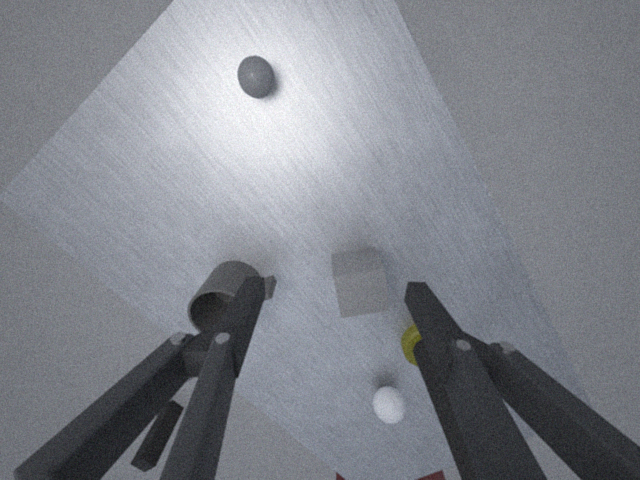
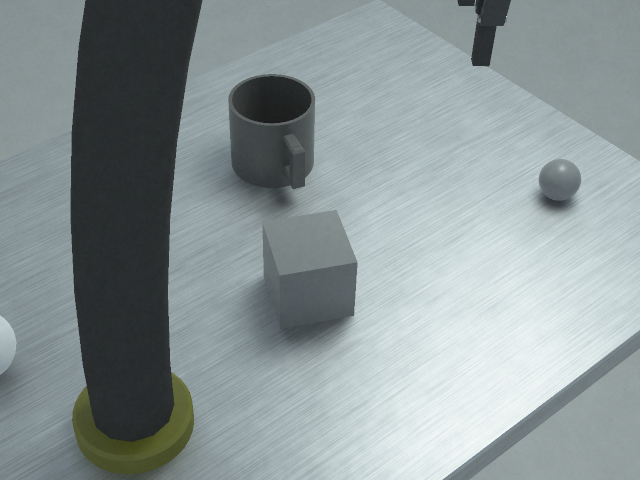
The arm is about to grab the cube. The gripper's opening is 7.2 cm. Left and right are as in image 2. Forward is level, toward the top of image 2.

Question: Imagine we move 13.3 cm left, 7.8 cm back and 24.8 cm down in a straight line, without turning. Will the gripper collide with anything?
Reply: Yes.
